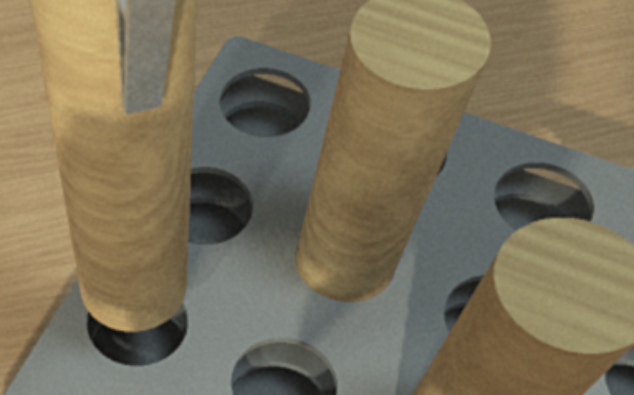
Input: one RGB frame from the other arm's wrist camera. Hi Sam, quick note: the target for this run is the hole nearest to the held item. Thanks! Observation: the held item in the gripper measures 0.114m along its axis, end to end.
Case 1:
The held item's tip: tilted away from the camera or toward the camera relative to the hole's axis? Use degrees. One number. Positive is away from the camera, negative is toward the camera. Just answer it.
+1.1

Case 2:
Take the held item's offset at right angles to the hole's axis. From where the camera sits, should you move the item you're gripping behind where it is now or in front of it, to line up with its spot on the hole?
In front
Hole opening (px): (137, 321)
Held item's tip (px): (133, 284)
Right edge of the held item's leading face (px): (186, 281)
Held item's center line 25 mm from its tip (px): (129, 233)
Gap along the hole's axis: 16.9 mm
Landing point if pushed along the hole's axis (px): (134, 315)
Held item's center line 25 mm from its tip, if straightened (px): (130, 231)
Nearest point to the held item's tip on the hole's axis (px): (135, 290)
